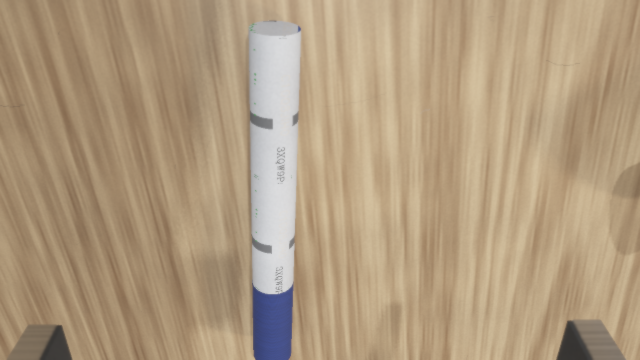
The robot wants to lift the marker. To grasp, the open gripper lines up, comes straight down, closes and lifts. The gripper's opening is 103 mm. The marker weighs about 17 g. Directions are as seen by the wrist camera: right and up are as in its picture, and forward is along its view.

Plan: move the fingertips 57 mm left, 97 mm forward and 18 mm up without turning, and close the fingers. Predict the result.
It's held firmly, and lifts cleanly.

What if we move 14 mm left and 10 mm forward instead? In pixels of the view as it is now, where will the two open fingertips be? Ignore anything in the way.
(30, 344) and (479, 340)

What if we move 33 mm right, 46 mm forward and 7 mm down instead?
(254, 334) and (609, 330)

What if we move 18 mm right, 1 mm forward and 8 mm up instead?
(159, 320) and (639, 316)
